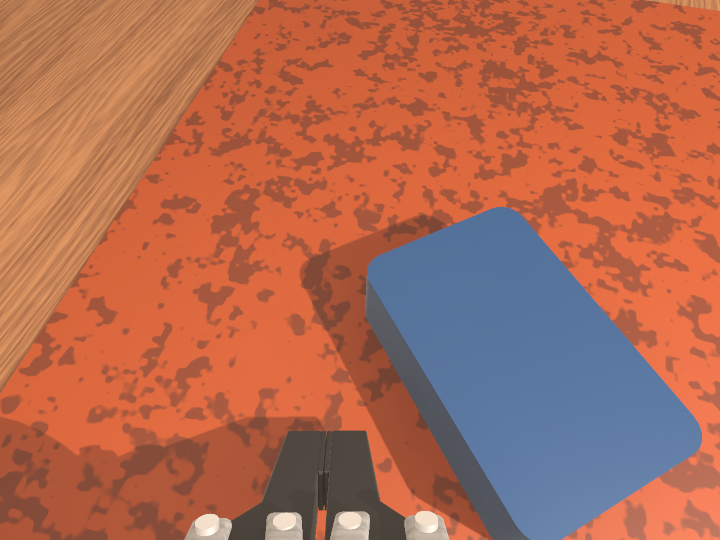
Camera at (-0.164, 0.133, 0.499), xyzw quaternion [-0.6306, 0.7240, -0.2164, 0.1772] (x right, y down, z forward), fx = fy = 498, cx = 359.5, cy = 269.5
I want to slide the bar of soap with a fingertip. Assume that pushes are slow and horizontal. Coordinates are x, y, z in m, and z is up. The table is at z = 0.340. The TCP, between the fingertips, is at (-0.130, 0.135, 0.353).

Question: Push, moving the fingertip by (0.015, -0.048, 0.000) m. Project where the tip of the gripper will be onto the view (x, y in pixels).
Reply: (477, 376)

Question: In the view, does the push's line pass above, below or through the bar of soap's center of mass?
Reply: Through it

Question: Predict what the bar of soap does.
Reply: It slides along with almost no turn.
